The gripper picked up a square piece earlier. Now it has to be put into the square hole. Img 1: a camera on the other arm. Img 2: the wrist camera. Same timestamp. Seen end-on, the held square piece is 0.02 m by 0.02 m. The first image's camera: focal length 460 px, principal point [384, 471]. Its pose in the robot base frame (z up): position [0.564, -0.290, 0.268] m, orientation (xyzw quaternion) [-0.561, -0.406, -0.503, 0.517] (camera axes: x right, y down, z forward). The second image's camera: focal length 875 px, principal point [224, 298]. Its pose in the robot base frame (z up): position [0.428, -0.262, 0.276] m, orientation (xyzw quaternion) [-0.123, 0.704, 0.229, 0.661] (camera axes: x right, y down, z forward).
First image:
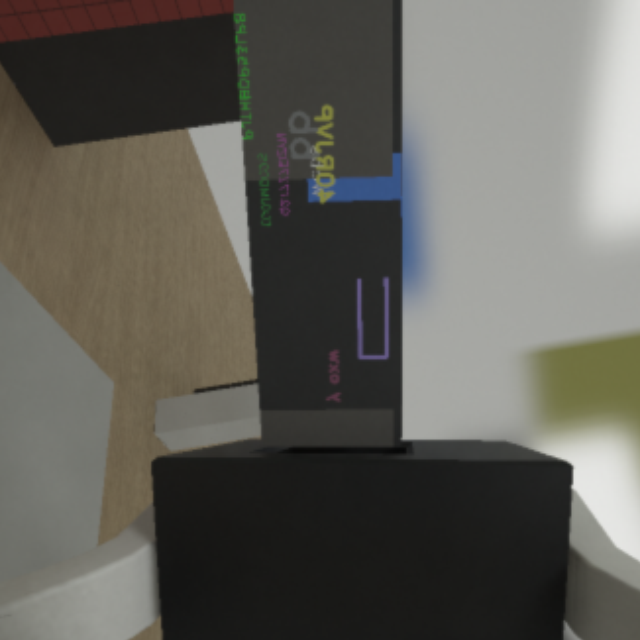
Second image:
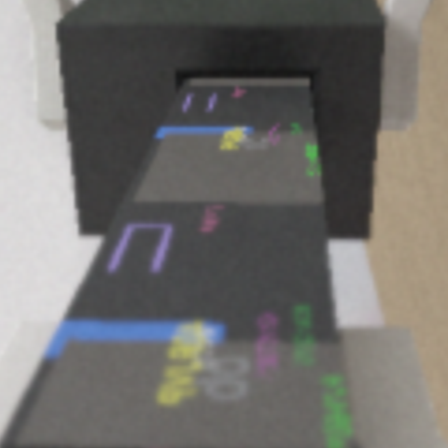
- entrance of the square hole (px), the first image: [341, 446]
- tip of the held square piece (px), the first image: [340, 436]
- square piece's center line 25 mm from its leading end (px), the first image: [336, 274]
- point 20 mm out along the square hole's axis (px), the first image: [340, 321]
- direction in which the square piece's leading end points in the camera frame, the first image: [0.01, 0.98, 0.21]
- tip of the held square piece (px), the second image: [247, 138]
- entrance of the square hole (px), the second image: [248, 139]
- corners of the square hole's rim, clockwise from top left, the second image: [181, 75], [314, 75], [310, 199], [187, 197]
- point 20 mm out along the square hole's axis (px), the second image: [241, 184]
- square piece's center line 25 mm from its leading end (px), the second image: [240, 185]
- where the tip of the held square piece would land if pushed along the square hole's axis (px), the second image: [247, 135]
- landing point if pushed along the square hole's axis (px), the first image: [341, 446]
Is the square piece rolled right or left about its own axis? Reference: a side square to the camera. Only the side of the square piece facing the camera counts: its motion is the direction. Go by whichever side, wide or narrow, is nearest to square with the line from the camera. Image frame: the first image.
left
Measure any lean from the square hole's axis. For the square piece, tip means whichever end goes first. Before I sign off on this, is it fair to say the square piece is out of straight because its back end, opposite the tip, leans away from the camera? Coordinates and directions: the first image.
No
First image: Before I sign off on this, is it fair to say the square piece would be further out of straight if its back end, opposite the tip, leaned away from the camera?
No
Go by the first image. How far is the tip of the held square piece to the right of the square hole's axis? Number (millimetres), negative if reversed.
0
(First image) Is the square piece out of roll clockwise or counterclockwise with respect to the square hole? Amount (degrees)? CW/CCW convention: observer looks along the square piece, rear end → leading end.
0°
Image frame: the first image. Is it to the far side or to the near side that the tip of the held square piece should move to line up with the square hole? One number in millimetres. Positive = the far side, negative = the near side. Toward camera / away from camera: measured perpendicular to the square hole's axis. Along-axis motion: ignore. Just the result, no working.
1
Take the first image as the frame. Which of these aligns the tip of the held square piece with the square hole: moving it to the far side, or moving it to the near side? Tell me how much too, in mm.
1 mm to the far side
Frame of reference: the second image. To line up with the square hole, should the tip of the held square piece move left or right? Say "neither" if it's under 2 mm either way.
neither
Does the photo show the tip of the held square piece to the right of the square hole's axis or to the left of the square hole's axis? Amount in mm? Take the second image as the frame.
0 mm
